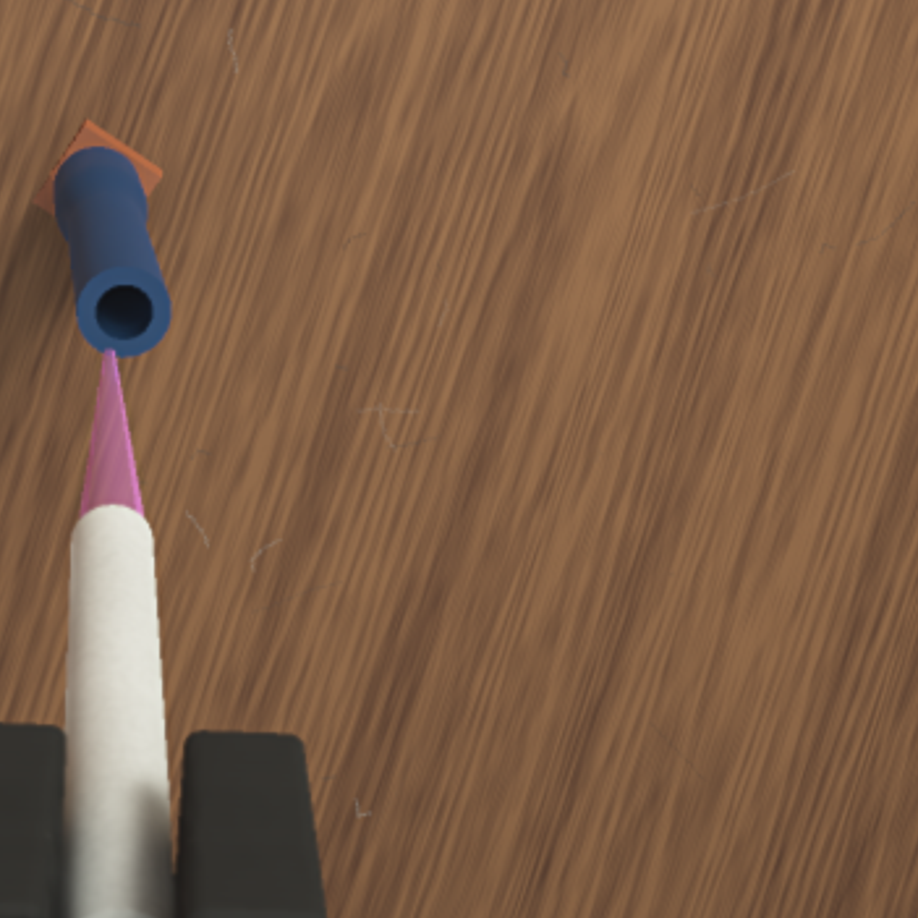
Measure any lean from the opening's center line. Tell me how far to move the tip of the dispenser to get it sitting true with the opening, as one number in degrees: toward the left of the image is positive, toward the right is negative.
4°
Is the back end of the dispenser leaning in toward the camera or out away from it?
away
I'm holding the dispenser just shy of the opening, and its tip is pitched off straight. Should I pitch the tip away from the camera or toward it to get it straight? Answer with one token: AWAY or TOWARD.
AWAY
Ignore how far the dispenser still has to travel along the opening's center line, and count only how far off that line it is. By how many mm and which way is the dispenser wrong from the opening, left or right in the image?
3.1 mm left
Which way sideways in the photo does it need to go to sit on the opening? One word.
right
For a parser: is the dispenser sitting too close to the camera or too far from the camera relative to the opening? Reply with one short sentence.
It is too far from the camera.
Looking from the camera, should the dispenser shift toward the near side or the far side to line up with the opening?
Near side
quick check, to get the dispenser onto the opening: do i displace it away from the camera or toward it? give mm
toward the camera, 2.2 mm
